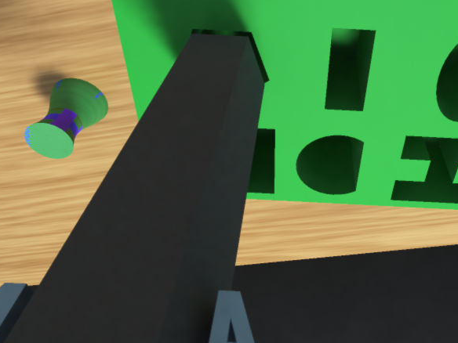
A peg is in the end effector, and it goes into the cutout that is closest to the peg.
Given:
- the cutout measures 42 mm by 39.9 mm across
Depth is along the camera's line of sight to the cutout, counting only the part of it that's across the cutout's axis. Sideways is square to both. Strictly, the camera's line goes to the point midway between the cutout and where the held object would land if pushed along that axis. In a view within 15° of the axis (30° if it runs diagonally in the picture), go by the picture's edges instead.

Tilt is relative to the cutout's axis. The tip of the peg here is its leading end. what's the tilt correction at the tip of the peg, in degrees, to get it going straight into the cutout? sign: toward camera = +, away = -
+5°
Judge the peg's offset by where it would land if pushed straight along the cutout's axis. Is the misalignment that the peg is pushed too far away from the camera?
No
